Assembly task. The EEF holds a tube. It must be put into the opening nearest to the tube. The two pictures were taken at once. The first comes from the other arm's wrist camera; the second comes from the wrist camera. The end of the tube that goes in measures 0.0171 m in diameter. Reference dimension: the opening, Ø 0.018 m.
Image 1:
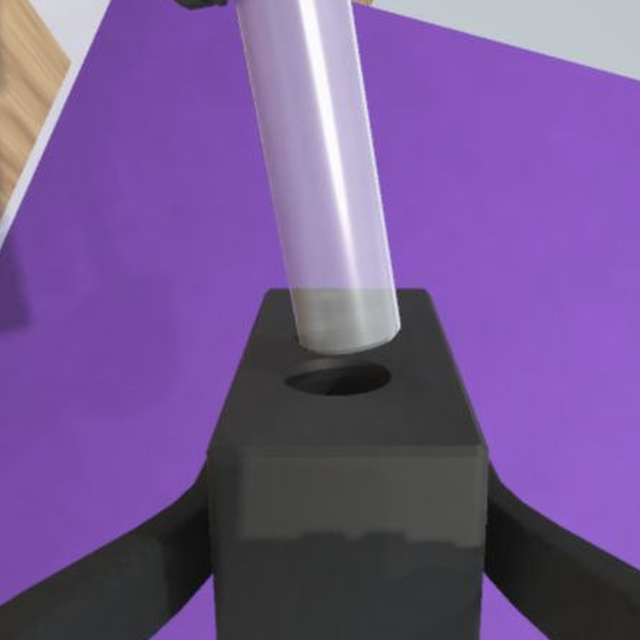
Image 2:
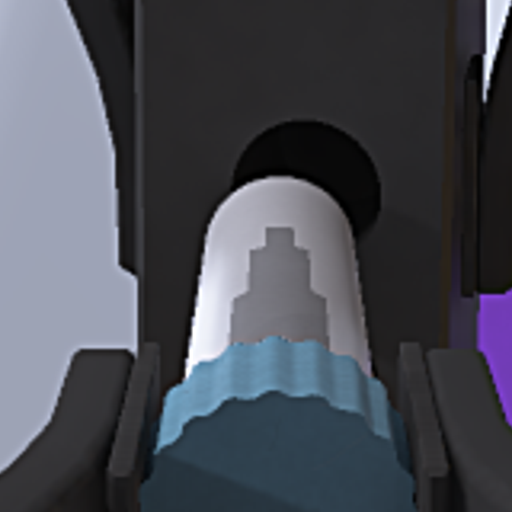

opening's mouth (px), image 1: (336, 375)
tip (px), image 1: (350, 338)
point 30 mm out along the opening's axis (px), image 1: (335, 191)
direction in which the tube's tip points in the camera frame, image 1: [0.16, 0.95, 0.27]
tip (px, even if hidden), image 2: (279, 246)
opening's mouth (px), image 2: (305, 194)
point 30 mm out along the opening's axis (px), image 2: (262, 260)
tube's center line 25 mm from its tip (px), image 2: (279, 310)
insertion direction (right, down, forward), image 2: [0.13, -0.17, 0.98]
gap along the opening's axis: 4.7 mm
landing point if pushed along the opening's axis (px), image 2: (286, 237)
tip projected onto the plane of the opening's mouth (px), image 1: (350, 365)

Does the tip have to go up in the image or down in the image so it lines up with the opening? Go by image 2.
up

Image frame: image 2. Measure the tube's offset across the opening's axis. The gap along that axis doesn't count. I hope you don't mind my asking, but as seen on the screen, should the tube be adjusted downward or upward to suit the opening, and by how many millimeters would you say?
Upward, 5.3 mm

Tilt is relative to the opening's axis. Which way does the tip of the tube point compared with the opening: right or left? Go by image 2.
Left

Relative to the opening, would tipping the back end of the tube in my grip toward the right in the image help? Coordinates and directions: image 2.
No

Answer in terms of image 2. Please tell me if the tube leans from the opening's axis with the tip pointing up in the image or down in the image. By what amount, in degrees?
0°

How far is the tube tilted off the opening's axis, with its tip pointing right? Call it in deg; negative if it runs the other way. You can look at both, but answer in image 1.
9

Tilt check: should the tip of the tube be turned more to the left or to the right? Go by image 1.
left

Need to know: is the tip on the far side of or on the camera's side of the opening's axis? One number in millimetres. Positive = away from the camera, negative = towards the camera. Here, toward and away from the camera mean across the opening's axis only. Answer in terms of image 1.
5.3
